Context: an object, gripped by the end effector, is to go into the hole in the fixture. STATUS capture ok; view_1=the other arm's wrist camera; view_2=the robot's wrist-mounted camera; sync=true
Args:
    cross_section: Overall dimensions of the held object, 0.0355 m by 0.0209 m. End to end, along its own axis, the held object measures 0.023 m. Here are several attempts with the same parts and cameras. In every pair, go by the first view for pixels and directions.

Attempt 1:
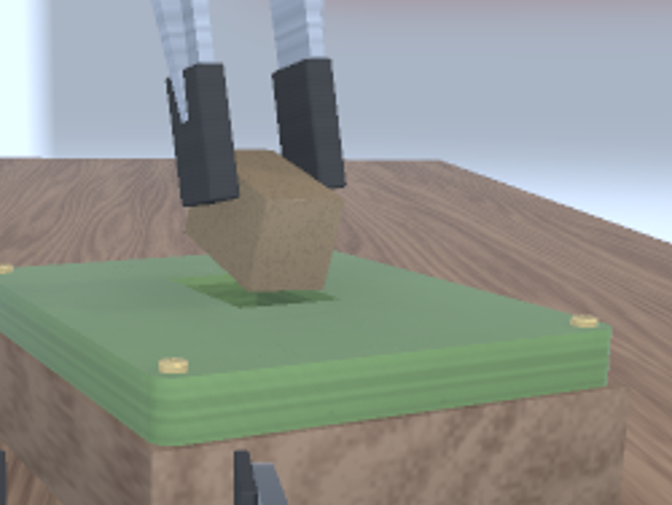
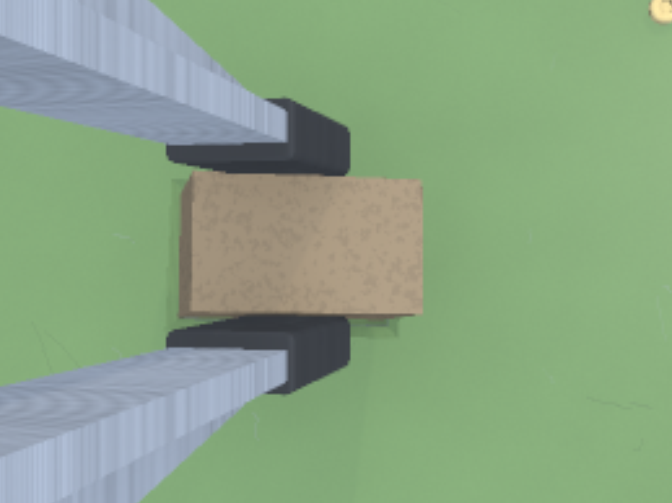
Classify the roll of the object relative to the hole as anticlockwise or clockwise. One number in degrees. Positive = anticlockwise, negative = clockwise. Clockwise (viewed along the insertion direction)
1.7

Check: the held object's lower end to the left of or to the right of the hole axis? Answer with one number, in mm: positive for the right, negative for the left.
0.1

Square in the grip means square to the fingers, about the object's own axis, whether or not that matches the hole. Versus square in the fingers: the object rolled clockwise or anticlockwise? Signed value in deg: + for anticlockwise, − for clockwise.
-1.4

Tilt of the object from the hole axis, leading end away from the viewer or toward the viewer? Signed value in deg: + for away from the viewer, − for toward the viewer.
11.8

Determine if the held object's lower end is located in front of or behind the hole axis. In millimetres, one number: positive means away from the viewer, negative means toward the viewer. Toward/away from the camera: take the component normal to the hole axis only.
-0.5
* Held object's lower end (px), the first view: (251, 260)
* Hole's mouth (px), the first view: (250, 288)
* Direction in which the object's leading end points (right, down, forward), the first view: [-0.18, 0.89, 0.42]
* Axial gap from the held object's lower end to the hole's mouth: 7.2 mm

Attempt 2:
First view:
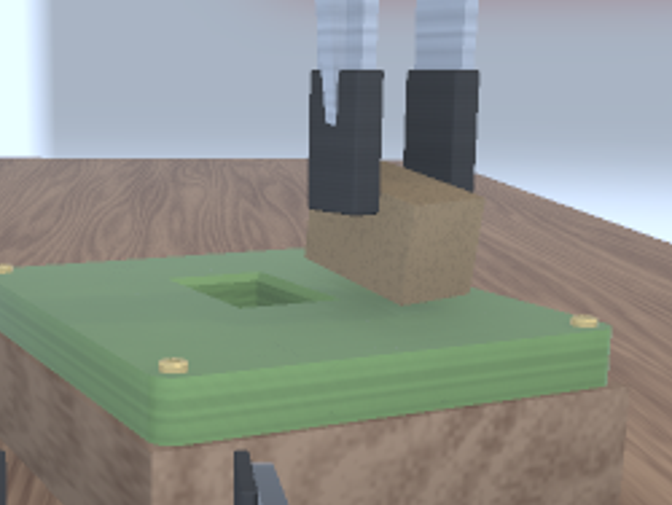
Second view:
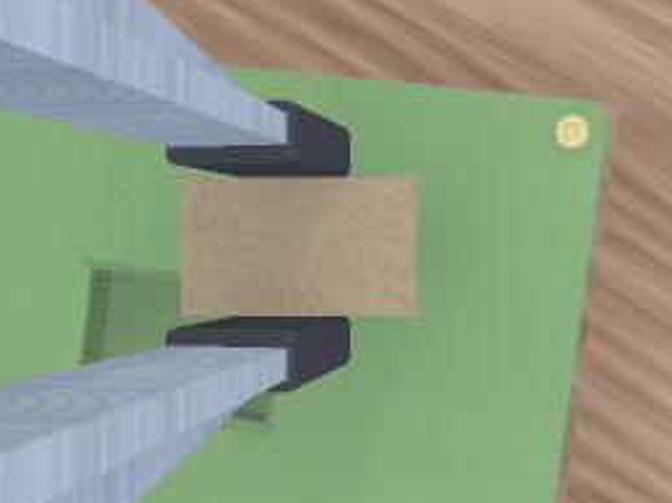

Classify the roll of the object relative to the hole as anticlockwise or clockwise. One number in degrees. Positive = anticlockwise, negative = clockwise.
7.7

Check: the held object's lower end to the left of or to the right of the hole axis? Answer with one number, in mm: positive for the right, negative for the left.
32.2

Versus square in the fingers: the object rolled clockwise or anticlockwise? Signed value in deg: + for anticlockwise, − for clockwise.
0.2

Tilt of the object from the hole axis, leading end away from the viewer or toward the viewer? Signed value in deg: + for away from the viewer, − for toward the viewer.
8.8

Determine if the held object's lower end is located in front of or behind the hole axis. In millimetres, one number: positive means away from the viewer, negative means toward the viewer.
-10.1
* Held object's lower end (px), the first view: (384, 275)
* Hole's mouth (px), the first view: (250, 288)
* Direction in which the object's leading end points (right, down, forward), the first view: [-0.07, 0.93, 0.37]
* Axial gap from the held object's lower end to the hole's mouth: 5.9 mm

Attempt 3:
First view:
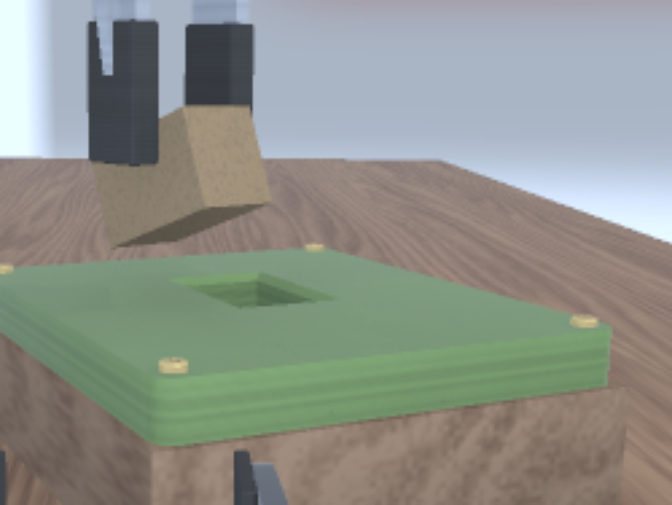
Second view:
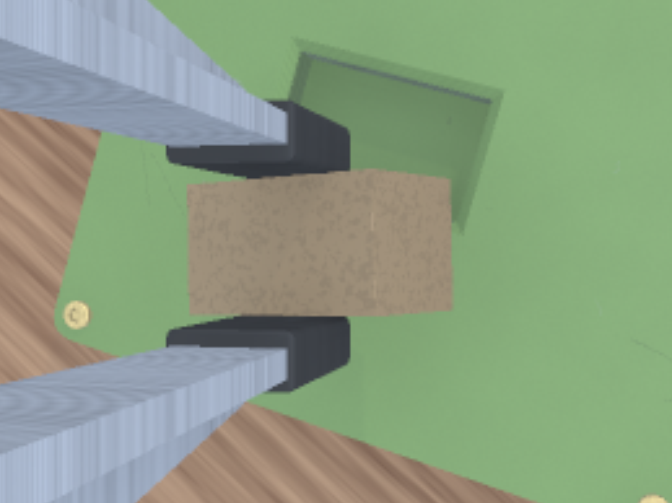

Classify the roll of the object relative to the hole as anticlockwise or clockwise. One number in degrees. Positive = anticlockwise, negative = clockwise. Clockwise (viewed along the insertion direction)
17.9

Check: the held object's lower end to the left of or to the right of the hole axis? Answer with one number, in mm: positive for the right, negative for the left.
-15.0

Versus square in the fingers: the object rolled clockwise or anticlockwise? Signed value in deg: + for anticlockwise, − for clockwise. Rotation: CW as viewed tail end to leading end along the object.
1.7

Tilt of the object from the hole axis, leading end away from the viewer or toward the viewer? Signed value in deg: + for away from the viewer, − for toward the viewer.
-16.3

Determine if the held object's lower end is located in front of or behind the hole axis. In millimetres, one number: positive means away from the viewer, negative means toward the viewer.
-14.9
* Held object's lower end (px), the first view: (189, 226)
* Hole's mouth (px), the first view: (250, 288)
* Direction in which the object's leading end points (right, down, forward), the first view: [0.22, 0.97, -0.07]
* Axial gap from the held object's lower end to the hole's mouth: 17.6 mm

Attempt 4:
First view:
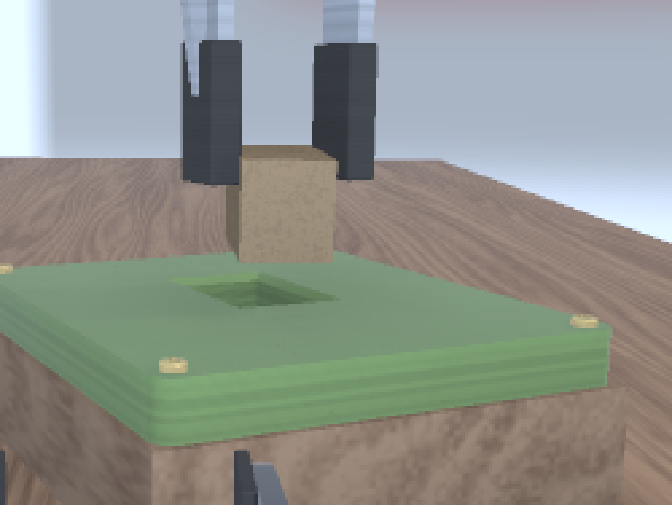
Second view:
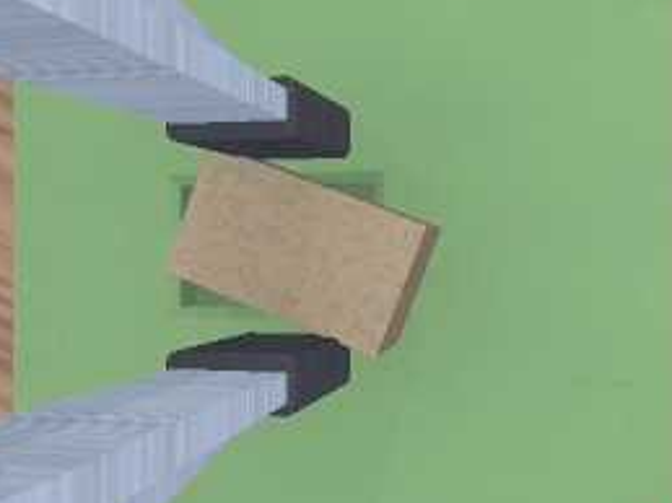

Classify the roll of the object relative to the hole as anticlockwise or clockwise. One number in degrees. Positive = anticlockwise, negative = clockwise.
-21.1

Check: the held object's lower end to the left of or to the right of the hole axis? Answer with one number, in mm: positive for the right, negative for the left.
5.9

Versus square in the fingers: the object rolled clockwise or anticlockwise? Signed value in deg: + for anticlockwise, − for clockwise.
-21.1

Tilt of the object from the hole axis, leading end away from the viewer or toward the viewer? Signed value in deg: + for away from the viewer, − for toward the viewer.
1.7

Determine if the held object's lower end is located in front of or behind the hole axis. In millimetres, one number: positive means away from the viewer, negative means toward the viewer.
-11.5
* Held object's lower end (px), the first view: (275, 249)
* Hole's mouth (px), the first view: (250, 288)
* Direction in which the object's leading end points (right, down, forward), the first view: [-0.02, 0.97, 0.25]
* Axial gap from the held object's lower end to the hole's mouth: 11.8 mm
